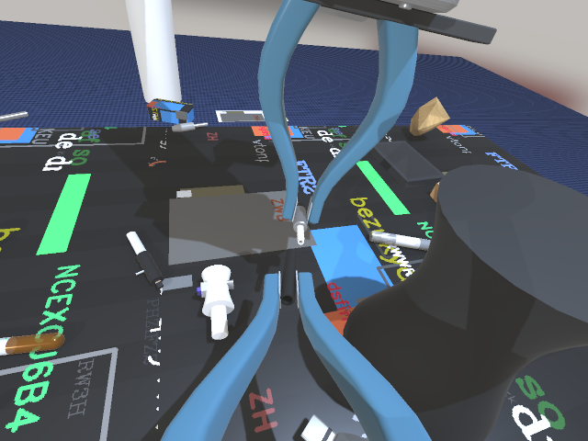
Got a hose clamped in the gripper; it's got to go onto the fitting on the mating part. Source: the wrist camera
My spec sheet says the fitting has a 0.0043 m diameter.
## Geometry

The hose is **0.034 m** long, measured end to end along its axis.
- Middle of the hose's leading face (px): (291, 253)
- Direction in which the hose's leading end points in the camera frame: [0.05, -0.50, 0.87]
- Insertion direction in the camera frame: [0.00, -0.47, 0.88]
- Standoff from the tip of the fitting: 8 mm
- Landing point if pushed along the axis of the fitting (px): (291, 245)
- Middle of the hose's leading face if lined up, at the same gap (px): (301, 249)

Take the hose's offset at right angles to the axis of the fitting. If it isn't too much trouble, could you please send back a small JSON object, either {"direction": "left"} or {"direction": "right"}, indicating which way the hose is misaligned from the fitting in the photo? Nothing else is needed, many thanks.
{"direction": "left"}

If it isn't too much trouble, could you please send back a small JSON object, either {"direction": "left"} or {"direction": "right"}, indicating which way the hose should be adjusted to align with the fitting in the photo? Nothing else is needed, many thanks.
{"direction": "right"}

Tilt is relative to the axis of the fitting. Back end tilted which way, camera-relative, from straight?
Away from the camera.

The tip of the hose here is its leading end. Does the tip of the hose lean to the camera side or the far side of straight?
It leans to the camera side, by 2°.
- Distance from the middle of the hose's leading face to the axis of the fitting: 6 mm
